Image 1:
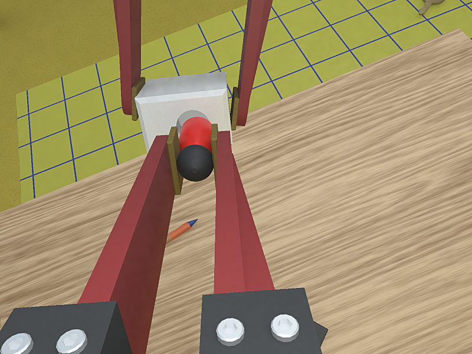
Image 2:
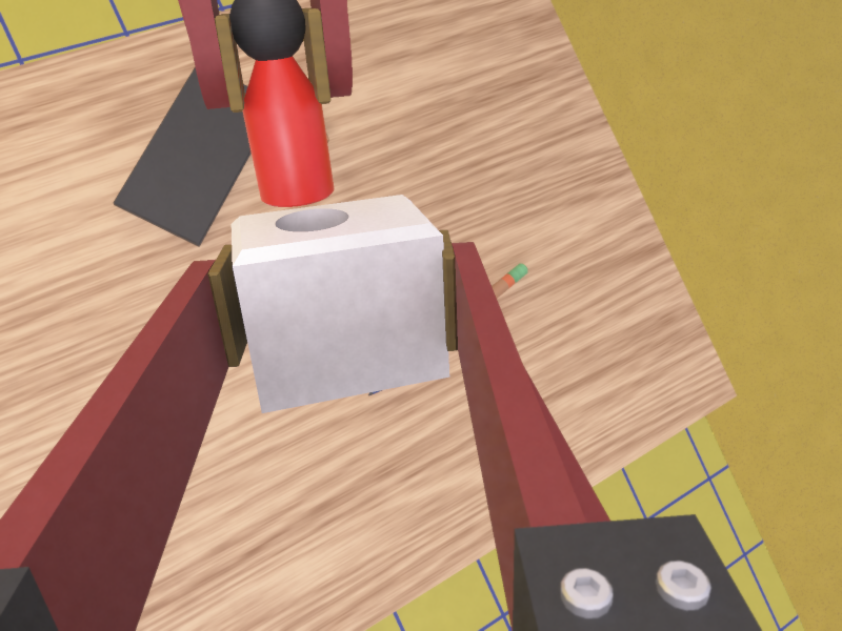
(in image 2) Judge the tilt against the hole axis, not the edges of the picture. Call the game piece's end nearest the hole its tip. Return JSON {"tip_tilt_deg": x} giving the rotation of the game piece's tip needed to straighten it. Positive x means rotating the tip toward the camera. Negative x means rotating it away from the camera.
{"tip_tilt_deg": 2}
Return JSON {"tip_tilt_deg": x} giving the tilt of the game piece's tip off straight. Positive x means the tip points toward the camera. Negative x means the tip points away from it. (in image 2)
{"tip_tilt_deg": -2}
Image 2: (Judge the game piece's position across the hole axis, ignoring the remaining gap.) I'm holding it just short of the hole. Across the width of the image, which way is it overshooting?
To the left.
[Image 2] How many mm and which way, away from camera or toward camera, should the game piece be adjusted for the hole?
1 mm toward the camera.
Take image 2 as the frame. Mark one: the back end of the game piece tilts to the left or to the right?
left
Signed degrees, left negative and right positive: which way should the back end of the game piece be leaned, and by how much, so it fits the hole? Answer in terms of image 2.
+2°
